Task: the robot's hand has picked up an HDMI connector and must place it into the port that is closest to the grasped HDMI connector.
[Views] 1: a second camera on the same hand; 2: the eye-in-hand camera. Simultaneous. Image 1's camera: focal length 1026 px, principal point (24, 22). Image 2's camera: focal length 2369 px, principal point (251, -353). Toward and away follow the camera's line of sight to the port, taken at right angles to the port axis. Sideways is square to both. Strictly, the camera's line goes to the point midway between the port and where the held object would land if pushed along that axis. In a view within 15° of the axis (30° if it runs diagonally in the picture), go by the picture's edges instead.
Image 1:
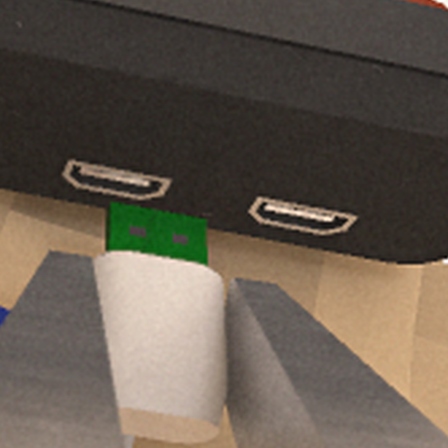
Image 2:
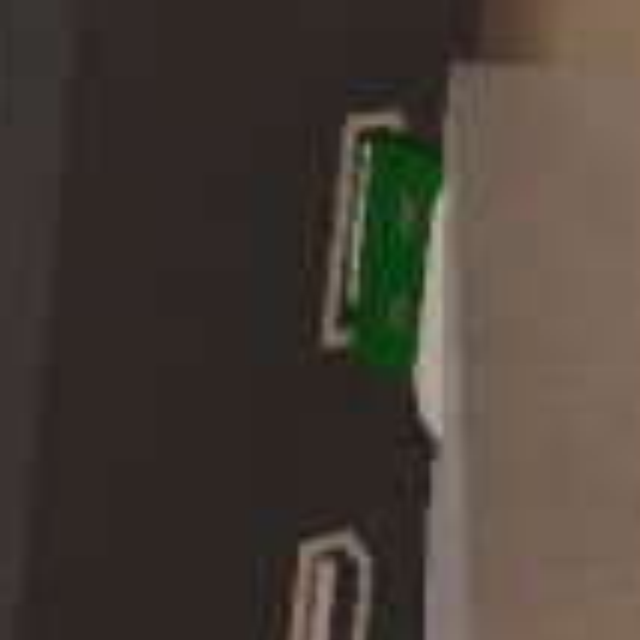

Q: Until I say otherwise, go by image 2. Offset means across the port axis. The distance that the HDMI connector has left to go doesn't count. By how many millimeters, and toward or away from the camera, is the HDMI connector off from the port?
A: 8.9 mm toward the camera.
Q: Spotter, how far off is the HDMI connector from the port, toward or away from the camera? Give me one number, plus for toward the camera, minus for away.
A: +8.9 mm
